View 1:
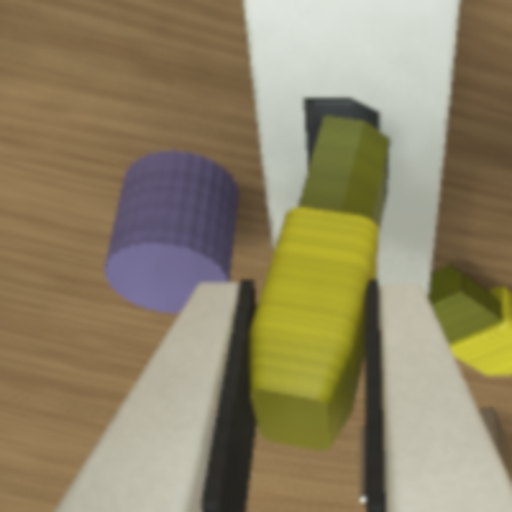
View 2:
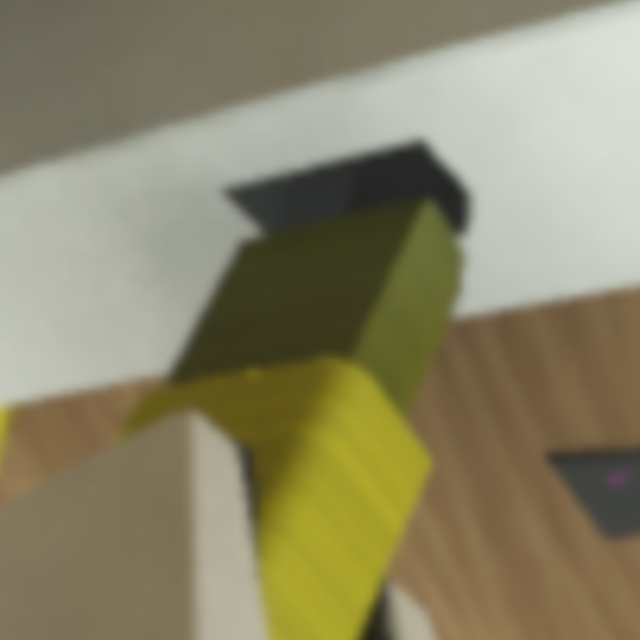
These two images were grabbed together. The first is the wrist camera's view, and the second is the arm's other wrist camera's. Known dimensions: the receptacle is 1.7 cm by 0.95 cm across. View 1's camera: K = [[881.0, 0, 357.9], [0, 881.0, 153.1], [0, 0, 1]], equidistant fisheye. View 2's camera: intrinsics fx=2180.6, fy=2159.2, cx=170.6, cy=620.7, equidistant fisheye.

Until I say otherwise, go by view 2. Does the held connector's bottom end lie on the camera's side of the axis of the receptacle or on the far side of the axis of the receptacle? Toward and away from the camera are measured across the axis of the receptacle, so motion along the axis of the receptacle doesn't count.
far side

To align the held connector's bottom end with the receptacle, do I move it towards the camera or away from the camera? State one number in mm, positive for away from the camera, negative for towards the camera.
-2

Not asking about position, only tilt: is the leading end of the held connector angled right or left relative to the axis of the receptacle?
right

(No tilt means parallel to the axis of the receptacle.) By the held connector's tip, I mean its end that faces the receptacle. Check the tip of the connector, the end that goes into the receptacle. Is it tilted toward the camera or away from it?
Away from it

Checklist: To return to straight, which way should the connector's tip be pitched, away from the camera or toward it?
The tip should be pitched 7.5° toward the camera.

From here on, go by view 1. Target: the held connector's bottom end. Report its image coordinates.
x=357, y=160

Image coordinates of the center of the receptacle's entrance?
x=342, y=142

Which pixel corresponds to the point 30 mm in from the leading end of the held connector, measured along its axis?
x=310, y=350

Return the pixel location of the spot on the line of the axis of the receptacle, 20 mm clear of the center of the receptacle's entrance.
x=340, y=260

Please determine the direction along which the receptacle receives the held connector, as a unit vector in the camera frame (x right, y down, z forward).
[0.00, -0.74, 0.67]

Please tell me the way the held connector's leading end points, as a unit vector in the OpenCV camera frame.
[0.18, -0.73, 0.66]

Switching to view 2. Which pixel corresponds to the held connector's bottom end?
x=364, y=261

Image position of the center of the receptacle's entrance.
x=358, y=207

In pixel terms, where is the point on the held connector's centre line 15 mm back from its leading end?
x=289, y=415

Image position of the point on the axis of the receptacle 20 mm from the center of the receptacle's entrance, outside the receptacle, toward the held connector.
x=289, y=446

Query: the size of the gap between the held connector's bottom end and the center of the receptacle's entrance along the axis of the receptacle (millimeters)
3 mm

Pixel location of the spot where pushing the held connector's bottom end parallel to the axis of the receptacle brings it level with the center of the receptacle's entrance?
x=374, y=224

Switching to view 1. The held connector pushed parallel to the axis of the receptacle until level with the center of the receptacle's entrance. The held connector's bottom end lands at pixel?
x=357, y=143

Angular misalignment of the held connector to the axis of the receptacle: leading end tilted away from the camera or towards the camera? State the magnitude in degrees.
towards, 0.4 deg

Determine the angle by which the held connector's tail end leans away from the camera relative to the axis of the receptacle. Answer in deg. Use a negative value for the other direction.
+0.4
